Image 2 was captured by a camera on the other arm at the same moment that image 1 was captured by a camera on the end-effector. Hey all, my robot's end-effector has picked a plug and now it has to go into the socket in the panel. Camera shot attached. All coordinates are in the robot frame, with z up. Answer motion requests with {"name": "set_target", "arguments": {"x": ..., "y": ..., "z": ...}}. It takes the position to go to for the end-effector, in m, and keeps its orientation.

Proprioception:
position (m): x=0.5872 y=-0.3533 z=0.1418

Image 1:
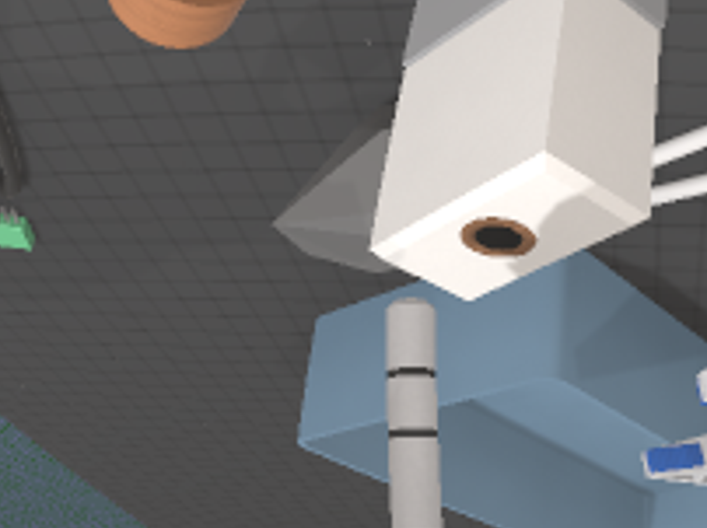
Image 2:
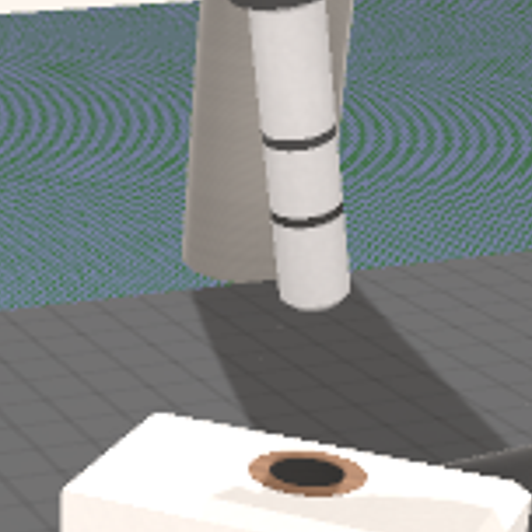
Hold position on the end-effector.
{"name": "set_target", "arguments": {"x": 0.5872, "y": -0.3533, "z": 0.1418}}
